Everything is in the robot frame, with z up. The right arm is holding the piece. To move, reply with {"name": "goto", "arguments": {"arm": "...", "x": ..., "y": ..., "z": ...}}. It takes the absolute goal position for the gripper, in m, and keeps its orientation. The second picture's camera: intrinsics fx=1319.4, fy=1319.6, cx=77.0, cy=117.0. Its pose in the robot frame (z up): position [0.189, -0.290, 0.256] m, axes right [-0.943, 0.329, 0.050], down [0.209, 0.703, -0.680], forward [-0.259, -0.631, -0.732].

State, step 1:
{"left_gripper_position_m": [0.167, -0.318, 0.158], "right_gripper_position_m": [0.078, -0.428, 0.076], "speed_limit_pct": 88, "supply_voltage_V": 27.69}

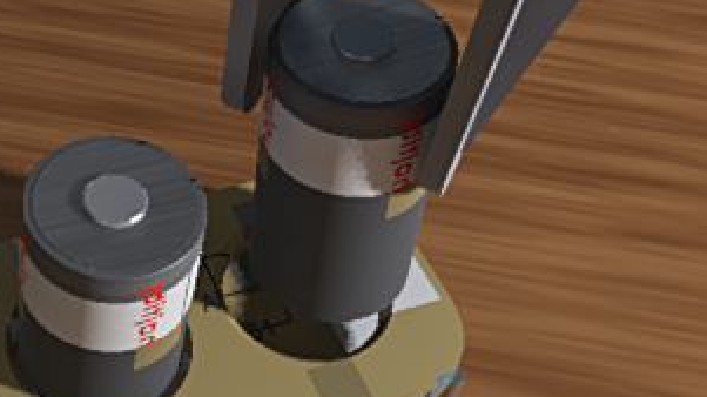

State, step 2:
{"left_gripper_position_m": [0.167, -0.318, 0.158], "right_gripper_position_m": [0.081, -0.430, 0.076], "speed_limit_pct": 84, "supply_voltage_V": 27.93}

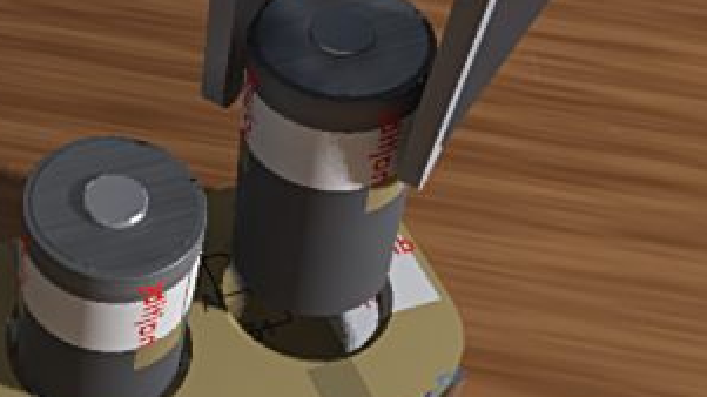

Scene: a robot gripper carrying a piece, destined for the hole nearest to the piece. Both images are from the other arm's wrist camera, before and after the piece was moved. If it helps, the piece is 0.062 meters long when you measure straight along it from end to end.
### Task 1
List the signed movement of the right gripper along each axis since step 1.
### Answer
[0.003, -0.002, 0.000]

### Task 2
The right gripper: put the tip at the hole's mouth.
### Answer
{"name": "goto", "arguments": {"arm": "right", "x": 0.083, "y": -0.427, "z": 0.069}}
